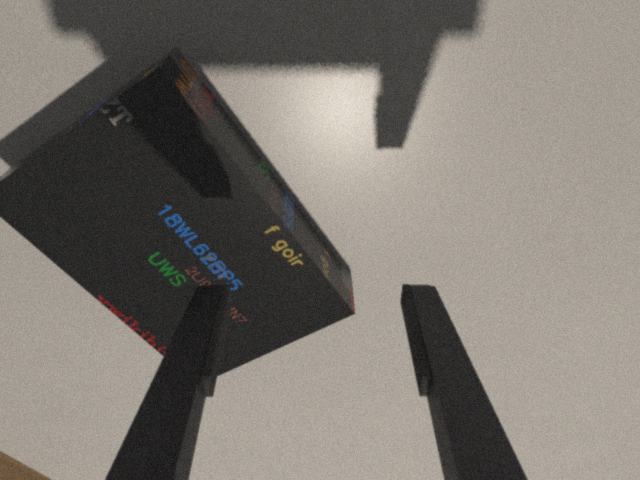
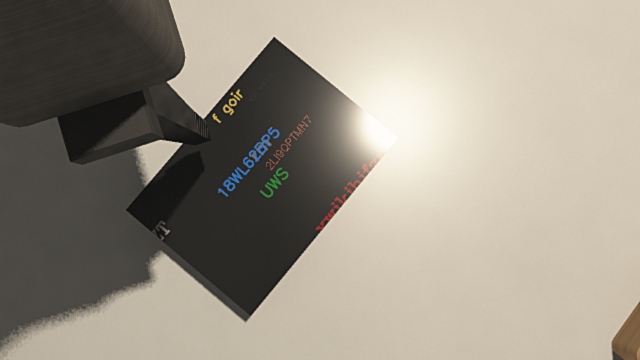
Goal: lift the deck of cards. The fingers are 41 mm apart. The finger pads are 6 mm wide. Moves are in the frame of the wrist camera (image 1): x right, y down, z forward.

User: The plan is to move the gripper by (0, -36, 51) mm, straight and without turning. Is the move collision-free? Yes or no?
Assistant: No

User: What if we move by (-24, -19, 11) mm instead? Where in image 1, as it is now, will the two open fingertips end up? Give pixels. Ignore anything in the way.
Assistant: (146, 217) and (302, 217)

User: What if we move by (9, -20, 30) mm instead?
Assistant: (278, 214) and (414, 214)
